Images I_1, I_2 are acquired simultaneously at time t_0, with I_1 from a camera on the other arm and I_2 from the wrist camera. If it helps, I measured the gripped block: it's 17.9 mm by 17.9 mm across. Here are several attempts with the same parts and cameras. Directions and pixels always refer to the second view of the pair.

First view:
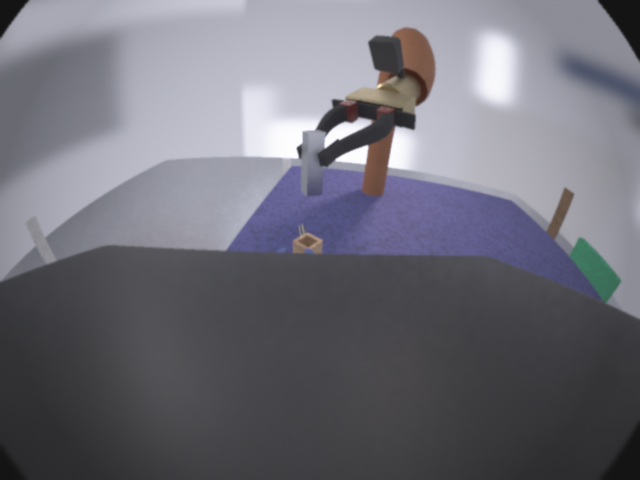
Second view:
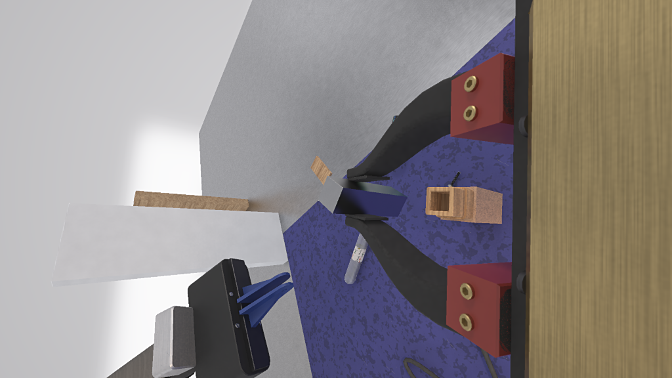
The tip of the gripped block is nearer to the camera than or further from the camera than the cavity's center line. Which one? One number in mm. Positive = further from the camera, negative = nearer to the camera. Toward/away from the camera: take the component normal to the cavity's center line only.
1.9
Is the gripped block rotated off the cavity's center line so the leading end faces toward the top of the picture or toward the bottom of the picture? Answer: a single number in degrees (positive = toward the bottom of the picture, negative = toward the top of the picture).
0
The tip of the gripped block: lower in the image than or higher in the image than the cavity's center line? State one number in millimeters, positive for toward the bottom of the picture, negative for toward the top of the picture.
5.4
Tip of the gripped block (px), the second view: (394, 201)
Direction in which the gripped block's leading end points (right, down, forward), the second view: [0.76, 0.10, 0.65]

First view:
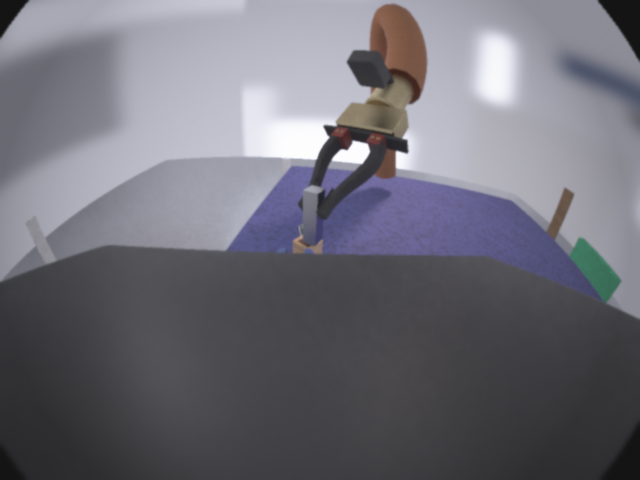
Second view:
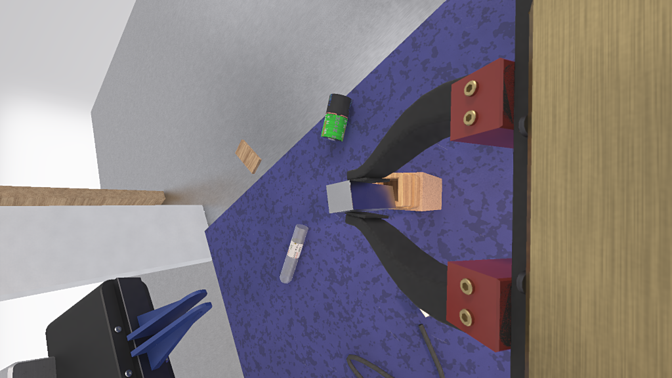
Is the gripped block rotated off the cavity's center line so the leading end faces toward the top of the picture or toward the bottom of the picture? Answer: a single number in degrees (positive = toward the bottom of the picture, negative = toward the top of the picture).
0
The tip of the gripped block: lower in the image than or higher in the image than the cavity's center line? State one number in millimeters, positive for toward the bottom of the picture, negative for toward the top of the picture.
7.7
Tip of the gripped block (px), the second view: (384, 198)
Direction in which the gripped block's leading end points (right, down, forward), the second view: [0.57, 0.04, 0.82]

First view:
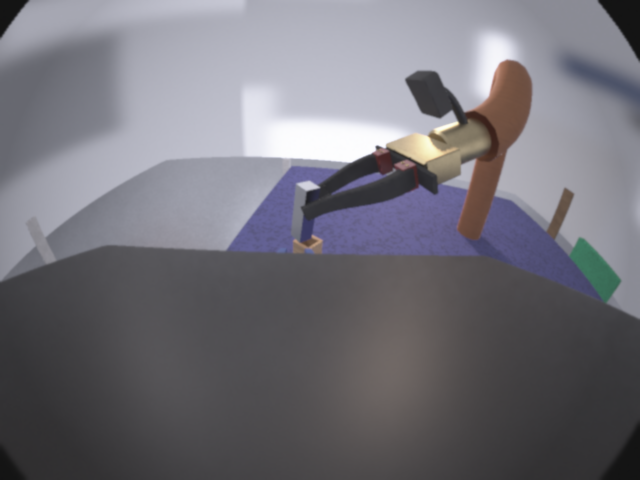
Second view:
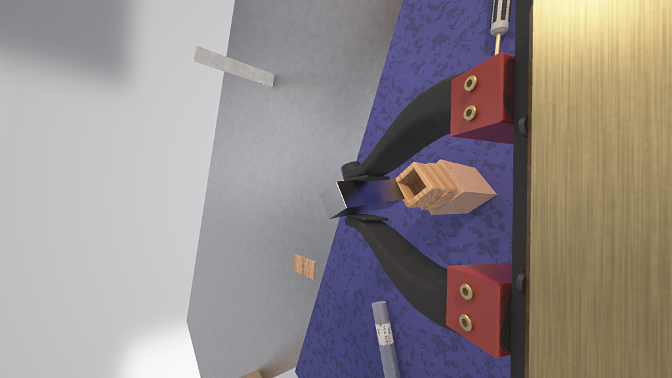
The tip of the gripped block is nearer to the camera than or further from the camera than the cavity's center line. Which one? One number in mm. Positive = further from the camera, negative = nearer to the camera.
9.4
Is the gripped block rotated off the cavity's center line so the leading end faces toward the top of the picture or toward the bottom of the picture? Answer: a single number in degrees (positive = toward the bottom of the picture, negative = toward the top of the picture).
-5
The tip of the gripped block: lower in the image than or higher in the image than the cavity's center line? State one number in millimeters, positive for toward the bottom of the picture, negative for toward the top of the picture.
8.2
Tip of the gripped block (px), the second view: (391, 193)
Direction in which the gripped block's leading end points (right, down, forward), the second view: [0.70, -0.05, 0.71]
